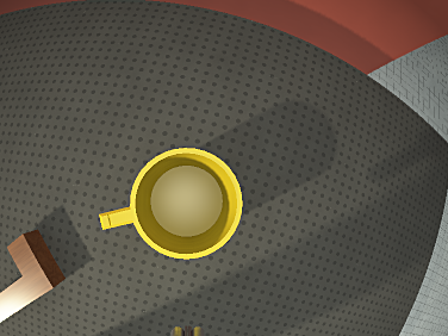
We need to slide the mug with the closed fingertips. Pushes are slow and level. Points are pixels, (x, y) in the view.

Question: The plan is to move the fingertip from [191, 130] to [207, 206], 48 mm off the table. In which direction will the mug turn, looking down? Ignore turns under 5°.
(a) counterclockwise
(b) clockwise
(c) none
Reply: b

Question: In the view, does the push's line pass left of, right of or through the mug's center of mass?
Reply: Right of it

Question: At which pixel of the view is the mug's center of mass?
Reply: [179, 203]

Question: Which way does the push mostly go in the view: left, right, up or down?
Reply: down
